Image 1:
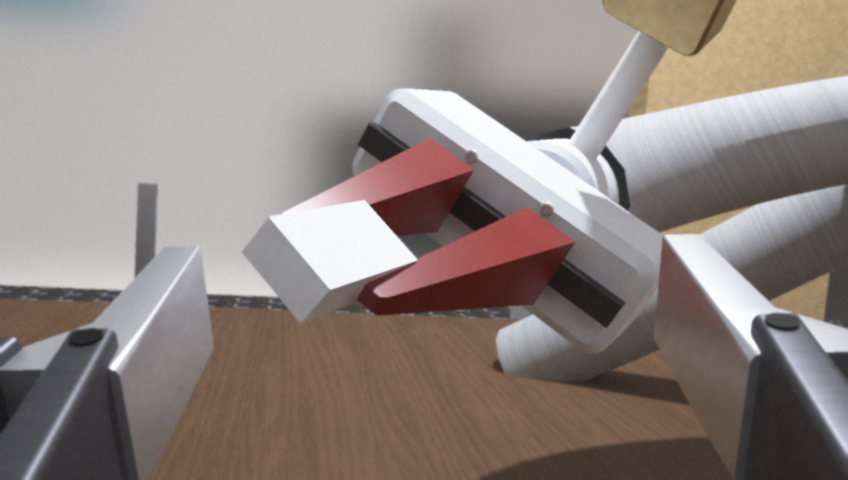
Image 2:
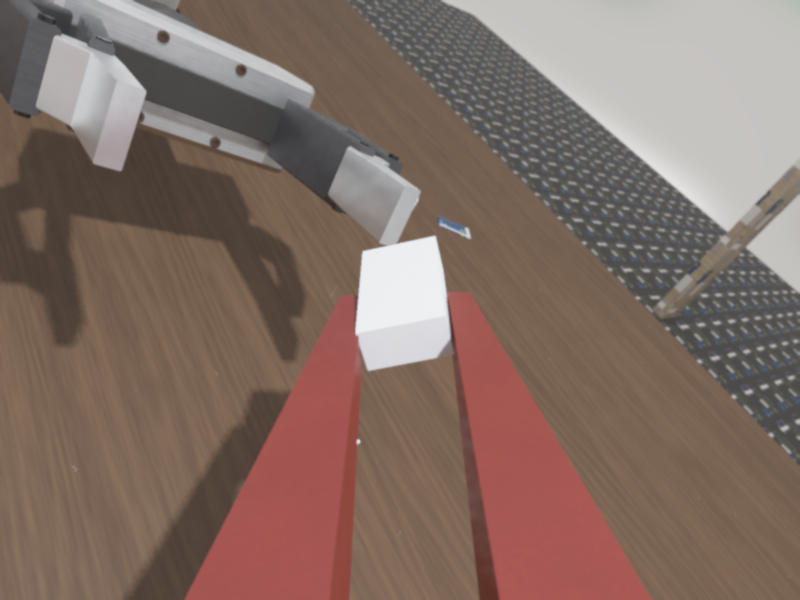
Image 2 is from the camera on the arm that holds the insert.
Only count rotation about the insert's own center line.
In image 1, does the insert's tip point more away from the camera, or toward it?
toward
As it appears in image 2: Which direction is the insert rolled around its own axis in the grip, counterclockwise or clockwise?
counterclockwise
